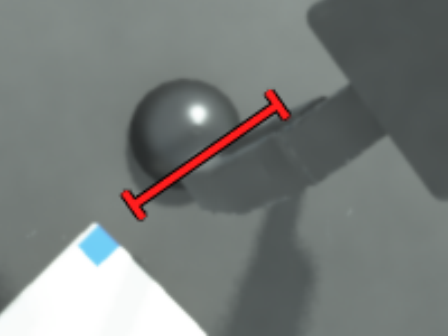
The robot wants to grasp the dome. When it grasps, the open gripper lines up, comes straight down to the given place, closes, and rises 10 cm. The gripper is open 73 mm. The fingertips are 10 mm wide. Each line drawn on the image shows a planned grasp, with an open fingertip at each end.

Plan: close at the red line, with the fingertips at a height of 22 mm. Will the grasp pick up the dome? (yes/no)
no
